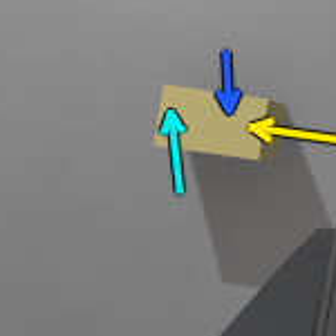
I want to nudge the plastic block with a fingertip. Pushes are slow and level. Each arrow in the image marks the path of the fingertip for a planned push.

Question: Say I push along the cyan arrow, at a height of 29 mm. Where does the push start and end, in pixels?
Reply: From (179, 191) to (171, 113)

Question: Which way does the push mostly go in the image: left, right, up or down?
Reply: up

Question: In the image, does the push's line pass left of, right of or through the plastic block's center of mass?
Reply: Left of it

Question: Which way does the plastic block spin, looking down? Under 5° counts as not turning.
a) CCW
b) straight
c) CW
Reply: c
